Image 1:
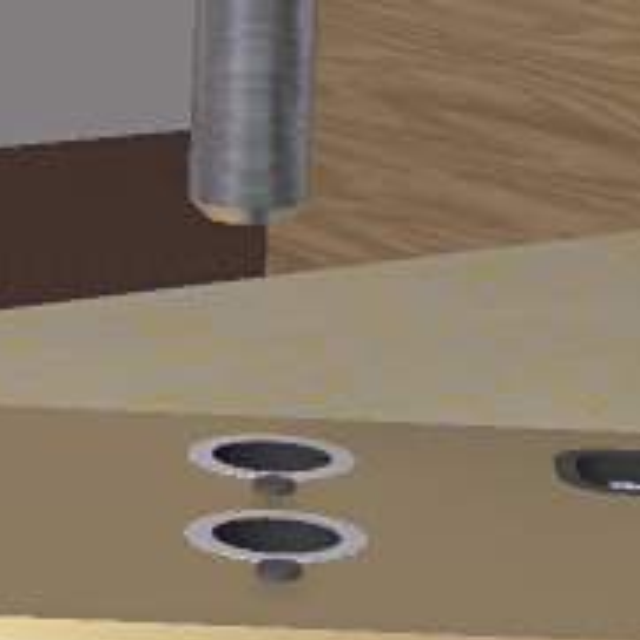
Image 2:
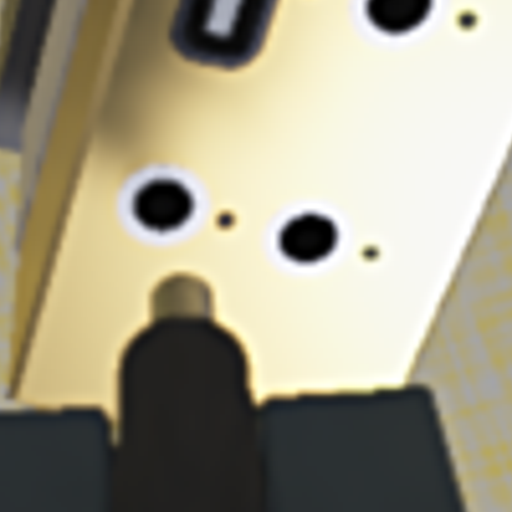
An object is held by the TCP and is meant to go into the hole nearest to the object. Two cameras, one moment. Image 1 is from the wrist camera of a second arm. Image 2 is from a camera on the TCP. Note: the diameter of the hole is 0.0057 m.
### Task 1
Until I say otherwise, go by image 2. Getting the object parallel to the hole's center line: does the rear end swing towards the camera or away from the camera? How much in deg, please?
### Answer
0°
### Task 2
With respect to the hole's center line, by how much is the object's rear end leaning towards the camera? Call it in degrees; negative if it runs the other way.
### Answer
0
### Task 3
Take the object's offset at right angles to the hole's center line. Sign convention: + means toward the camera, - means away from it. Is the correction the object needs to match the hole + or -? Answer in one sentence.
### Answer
The correction is +.
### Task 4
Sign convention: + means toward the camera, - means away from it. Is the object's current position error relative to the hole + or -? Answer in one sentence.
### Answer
The error is -.
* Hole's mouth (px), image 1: (272, 457)
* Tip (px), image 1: (249, 216)
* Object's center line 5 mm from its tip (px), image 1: (253, 104)
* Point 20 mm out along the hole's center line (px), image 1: (293, 22)
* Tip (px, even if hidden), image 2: (181, 294)
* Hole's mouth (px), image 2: (163, 205)
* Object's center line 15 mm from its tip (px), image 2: (185, 400)
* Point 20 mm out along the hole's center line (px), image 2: (170, 330)
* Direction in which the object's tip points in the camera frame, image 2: [0.08, -0.57, 0.82]
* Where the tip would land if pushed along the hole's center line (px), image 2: (176, 225)
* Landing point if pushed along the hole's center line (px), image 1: (237, 465)
